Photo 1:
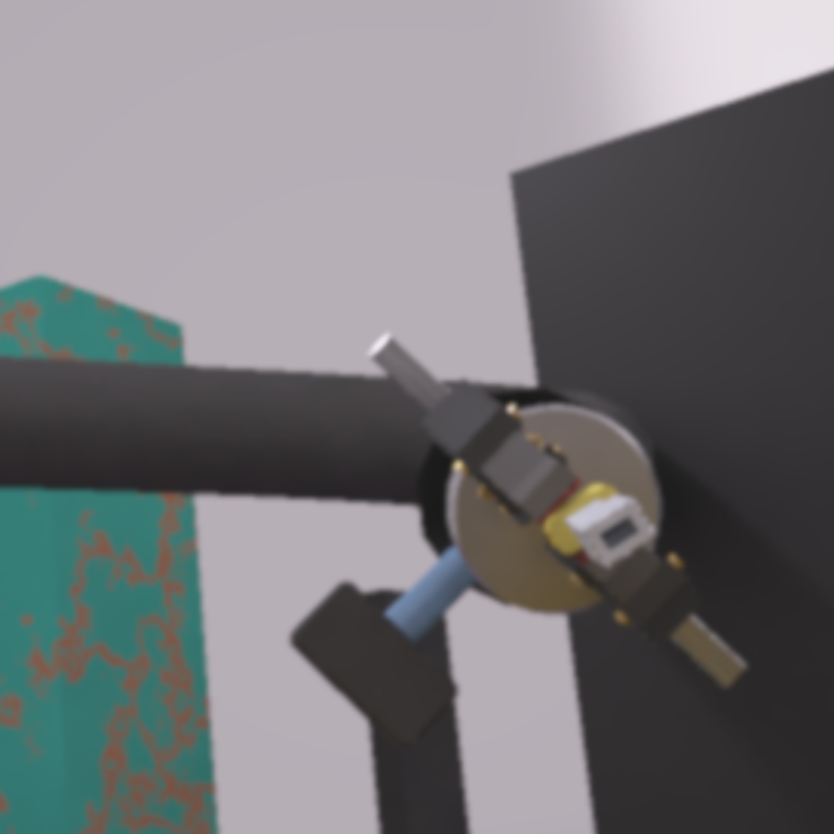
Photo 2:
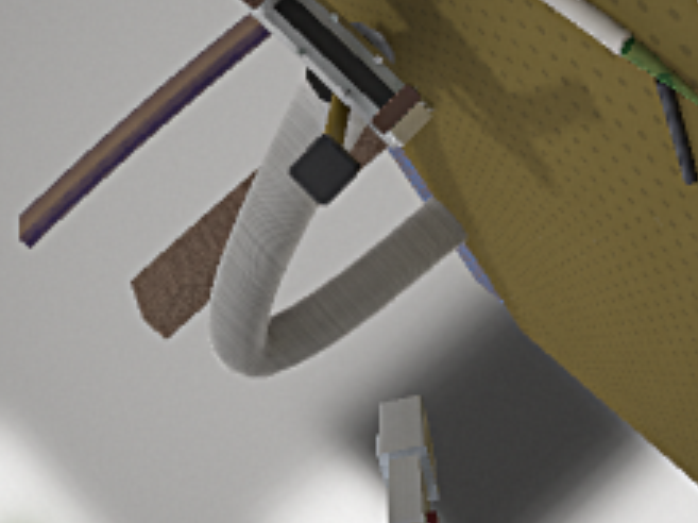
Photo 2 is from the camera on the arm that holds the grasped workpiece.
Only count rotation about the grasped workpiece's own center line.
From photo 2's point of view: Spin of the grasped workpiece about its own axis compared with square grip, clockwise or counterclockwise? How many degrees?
14.6° counterclockwise

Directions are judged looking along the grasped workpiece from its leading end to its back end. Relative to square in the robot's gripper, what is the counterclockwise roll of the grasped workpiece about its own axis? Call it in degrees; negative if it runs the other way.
-14.6

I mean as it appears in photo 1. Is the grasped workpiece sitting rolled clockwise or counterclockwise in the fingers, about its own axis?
Clockwise
